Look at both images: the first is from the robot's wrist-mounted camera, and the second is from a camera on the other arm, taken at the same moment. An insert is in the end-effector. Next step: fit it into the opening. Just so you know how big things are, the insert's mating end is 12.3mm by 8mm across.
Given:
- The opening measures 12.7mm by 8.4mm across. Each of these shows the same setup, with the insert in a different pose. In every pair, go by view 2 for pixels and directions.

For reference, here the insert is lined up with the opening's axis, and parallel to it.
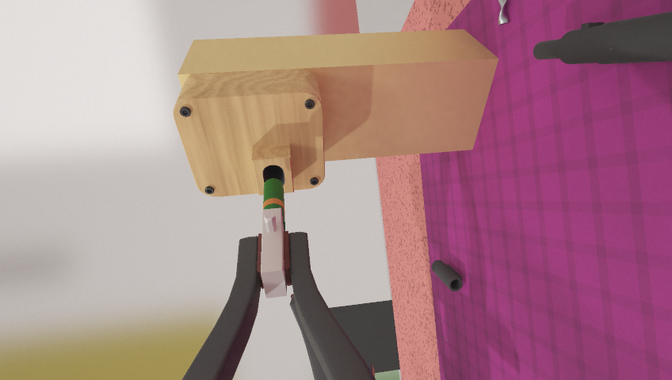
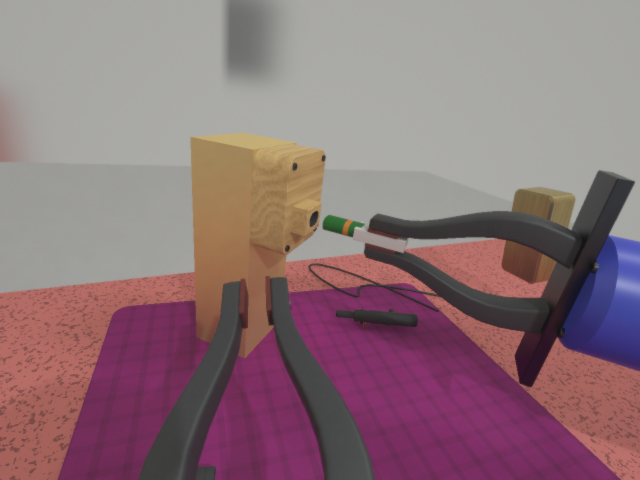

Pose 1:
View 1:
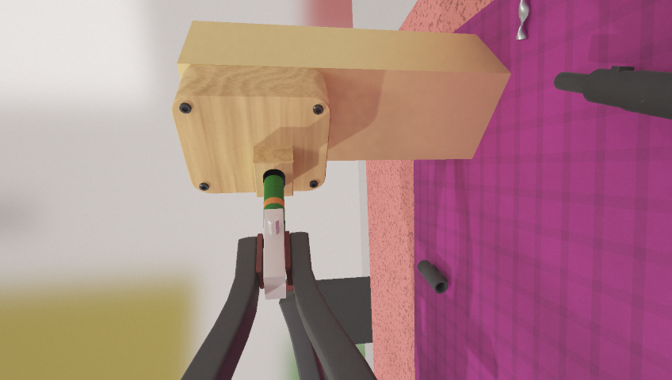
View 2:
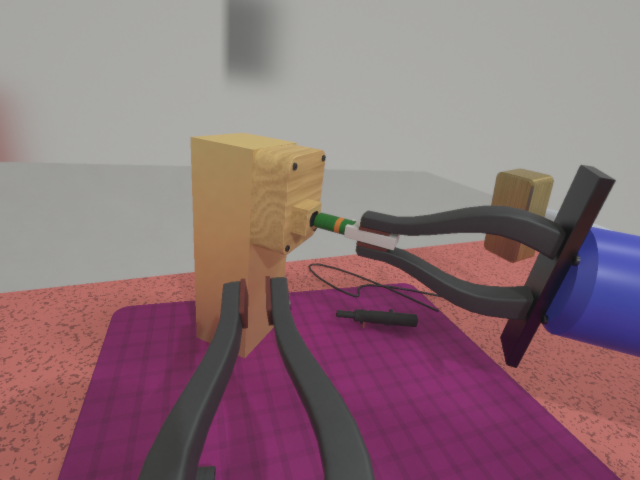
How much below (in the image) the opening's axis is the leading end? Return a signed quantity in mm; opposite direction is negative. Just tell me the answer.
-0.1
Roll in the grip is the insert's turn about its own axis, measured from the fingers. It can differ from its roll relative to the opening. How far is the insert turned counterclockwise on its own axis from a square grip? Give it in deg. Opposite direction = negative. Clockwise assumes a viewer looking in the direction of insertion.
-5
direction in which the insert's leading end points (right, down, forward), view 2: [-0.91, -0.26, 0.31]
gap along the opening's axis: 2.7 mm

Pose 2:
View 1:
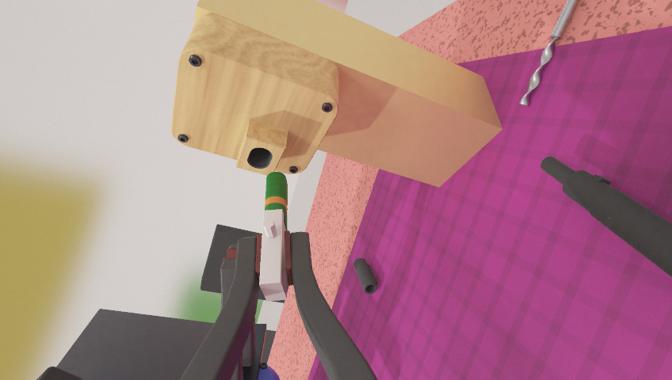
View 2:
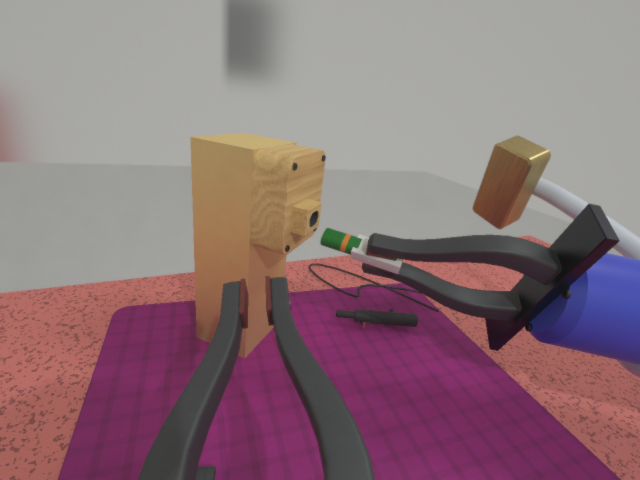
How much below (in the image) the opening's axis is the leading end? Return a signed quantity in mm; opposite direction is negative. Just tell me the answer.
8.5
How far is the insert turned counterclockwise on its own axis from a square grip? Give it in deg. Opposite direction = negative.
3
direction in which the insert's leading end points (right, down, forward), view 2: [-0.92, -0.30, 0.24]
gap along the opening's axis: 8.3 mm
